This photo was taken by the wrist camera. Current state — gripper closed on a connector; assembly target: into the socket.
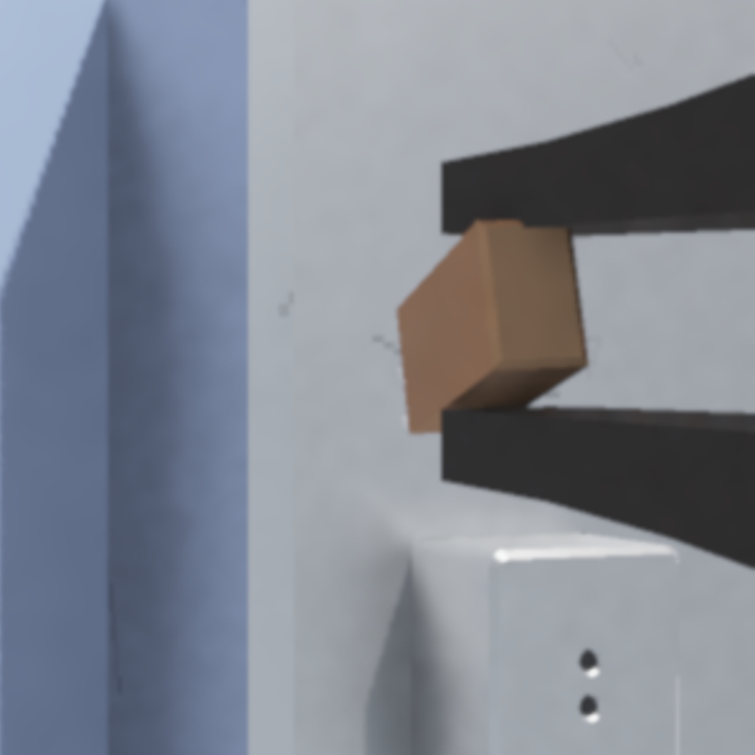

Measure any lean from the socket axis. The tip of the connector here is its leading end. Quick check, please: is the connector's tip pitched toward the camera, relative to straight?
No
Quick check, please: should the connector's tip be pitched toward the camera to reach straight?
Yes
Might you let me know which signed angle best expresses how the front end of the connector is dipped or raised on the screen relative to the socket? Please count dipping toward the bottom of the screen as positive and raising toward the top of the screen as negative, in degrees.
+8°
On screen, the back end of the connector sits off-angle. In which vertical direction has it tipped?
Up
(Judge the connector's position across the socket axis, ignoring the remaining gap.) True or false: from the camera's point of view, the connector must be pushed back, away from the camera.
True
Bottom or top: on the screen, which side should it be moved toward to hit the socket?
bottom
